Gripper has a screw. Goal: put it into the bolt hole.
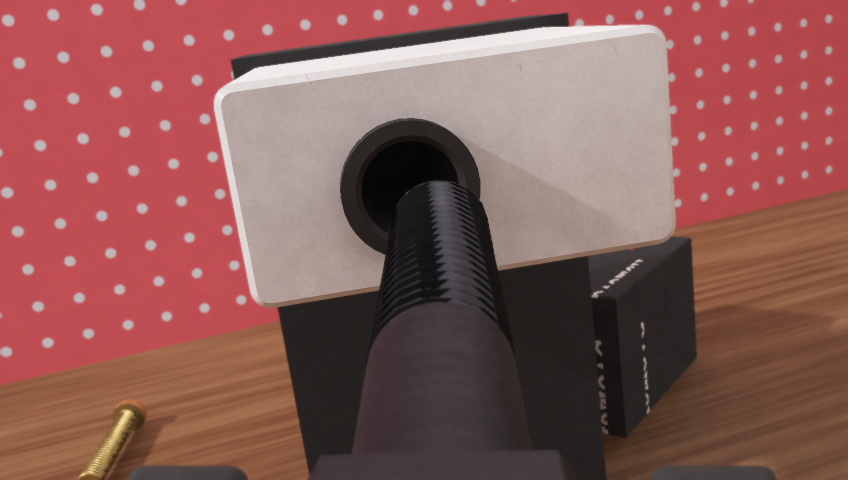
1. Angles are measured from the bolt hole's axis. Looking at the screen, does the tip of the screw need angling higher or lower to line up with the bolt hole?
Lower
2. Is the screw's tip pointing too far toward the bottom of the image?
No
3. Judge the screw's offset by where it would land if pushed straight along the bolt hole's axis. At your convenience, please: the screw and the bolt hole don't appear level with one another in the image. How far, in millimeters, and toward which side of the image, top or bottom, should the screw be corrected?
Toward the top, 4 mm
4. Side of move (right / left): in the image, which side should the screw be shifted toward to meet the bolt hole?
Left
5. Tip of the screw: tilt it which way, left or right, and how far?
8° to the left
